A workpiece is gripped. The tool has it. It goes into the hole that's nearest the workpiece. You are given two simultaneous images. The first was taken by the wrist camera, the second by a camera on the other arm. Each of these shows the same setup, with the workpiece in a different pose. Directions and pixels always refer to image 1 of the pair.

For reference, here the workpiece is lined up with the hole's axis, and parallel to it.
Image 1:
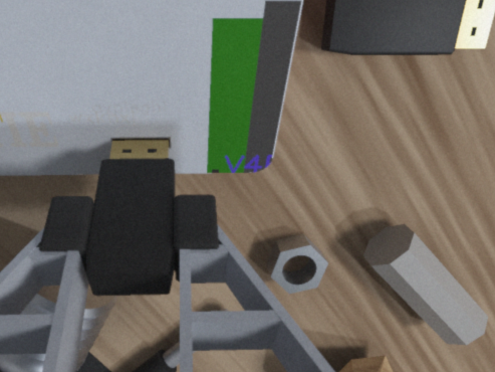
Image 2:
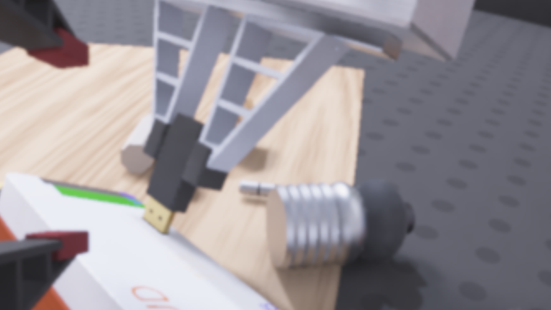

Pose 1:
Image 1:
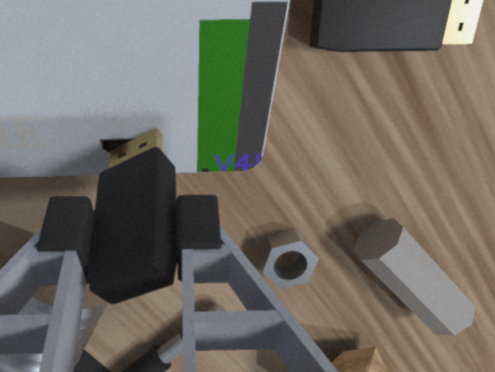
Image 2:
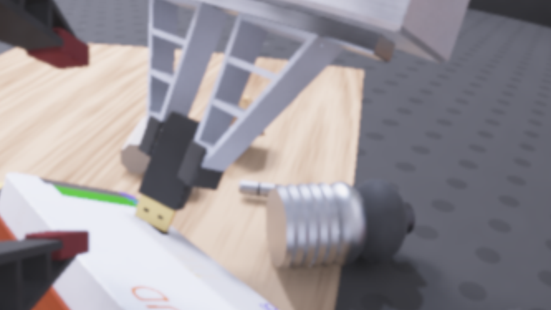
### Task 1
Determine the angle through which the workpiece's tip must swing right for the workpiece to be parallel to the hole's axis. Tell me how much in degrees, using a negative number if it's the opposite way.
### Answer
0

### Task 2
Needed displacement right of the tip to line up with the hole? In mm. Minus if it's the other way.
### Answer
-2

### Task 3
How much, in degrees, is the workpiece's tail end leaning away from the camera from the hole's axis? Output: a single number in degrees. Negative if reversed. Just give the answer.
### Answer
0

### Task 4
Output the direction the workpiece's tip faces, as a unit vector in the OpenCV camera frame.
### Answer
[-0.04, -0.79, 0.61]

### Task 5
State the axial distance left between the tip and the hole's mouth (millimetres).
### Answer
0 mm

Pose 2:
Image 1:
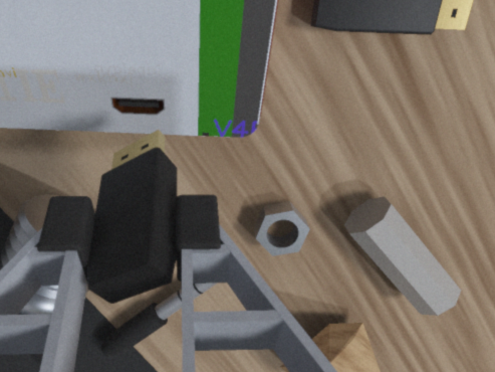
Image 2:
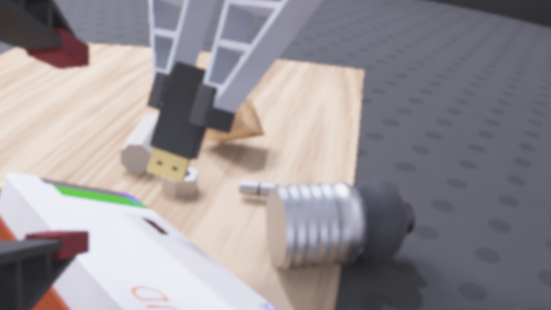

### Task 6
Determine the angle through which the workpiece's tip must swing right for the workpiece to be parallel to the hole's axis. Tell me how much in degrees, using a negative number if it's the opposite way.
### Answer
4

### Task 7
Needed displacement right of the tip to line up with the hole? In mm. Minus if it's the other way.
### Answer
-3

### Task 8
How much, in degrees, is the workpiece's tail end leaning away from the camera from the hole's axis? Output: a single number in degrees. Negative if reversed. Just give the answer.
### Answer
-3

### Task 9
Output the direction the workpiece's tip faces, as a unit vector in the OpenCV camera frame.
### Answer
[-0.02, -0.77, 0.63]

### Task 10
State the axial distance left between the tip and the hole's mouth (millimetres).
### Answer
18 mm

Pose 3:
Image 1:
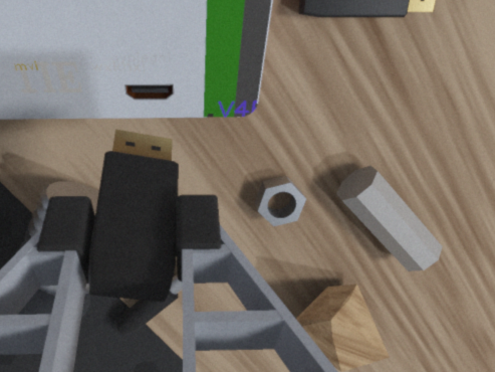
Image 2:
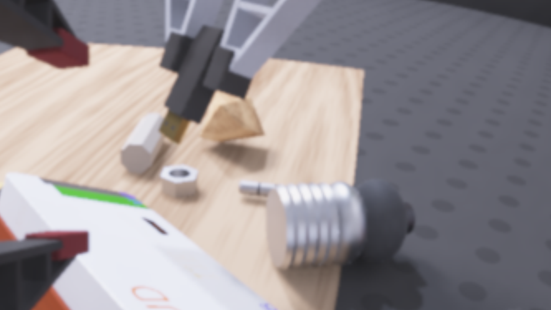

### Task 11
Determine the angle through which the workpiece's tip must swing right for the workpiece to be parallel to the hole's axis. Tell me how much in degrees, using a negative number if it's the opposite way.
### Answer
-1

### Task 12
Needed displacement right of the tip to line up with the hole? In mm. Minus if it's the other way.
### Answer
1

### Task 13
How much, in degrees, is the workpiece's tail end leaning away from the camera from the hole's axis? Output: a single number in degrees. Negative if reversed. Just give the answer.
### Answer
5

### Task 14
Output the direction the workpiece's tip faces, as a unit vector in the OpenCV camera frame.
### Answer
[0.00, -0.84, 0.55]

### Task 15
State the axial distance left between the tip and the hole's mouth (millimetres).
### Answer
33 mm

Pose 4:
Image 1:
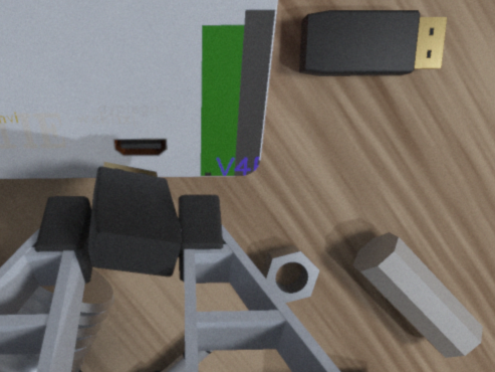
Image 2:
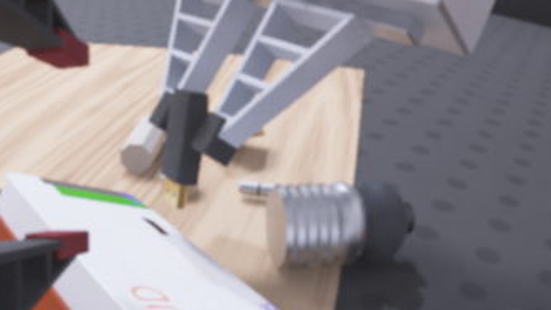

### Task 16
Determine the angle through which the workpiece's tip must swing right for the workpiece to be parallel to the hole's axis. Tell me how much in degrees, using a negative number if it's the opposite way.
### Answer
6

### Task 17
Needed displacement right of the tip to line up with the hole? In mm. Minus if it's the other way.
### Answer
2

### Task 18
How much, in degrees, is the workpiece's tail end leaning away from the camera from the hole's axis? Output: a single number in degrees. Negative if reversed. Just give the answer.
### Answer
-11

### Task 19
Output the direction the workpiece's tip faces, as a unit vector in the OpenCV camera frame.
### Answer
[-0.16, -0.48, 0.86]

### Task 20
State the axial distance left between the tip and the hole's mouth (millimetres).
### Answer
11 mm
